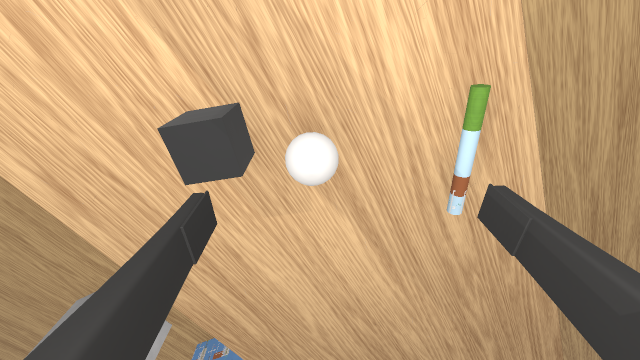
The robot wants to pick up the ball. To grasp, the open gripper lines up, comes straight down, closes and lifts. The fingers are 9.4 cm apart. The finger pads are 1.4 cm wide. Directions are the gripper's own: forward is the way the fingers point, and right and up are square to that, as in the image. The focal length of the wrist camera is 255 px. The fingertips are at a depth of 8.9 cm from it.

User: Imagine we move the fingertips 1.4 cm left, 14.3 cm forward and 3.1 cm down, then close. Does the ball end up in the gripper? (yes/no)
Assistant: no

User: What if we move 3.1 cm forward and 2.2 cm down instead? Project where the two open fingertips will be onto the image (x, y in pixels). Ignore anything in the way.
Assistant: [244, 206] and [434, 202]
